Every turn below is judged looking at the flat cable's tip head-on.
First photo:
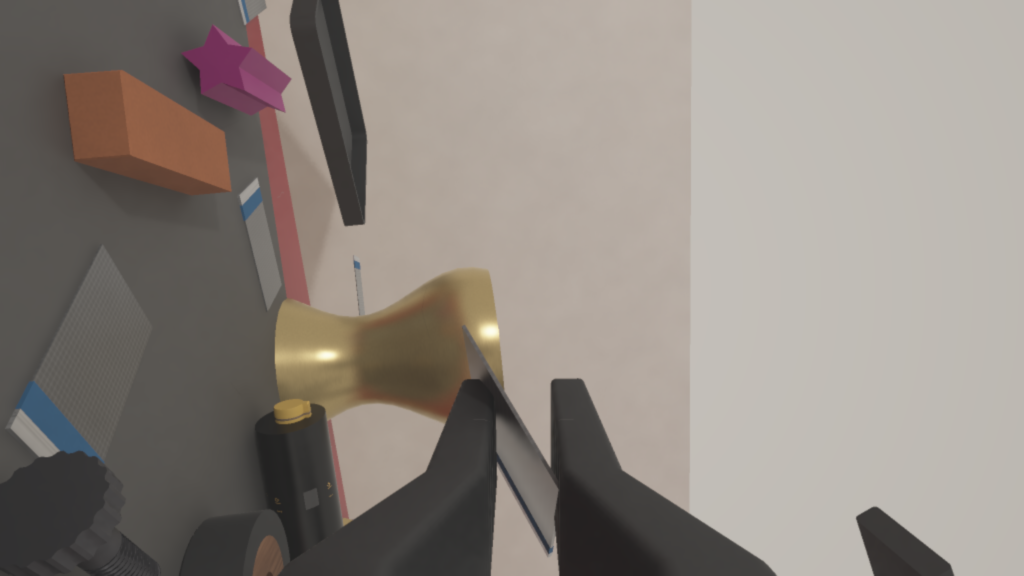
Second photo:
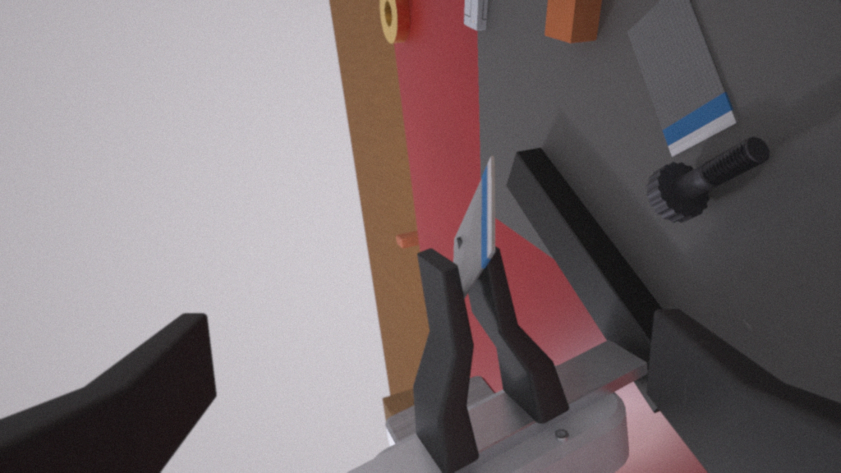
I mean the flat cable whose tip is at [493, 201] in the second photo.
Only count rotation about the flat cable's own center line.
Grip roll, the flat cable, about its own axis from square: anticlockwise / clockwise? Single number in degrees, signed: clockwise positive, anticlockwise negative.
29
